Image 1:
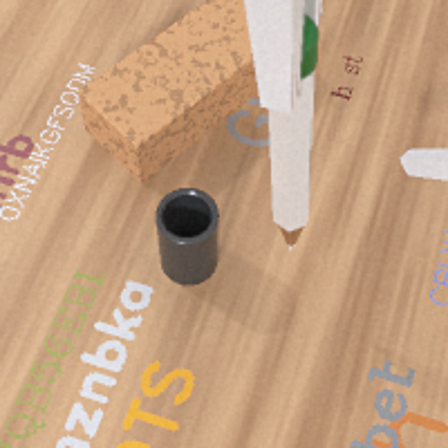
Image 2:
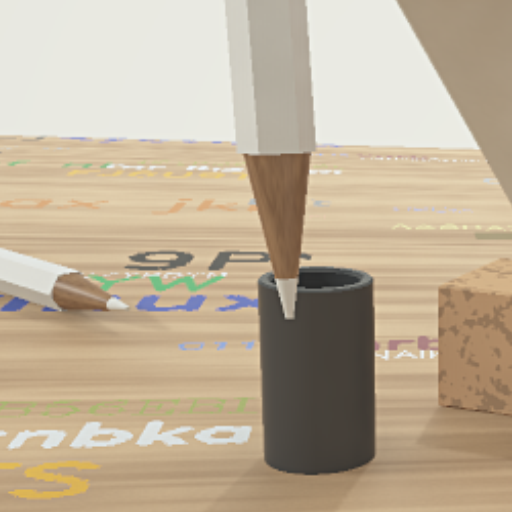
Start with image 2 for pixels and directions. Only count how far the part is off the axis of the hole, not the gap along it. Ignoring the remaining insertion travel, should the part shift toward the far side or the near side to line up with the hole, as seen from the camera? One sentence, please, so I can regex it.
It should shift toward the far side.

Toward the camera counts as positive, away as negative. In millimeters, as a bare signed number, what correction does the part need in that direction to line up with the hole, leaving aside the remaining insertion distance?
-33

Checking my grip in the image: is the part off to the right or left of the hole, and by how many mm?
Left, 4 mm

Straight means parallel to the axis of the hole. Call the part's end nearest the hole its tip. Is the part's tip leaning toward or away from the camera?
It's leaning toward the camera.

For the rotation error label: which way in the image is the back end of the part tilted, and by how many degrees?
Left, 2.4°

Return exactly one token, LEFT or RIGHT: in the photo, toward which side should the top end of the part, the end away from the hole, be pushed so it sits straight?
RIGHT
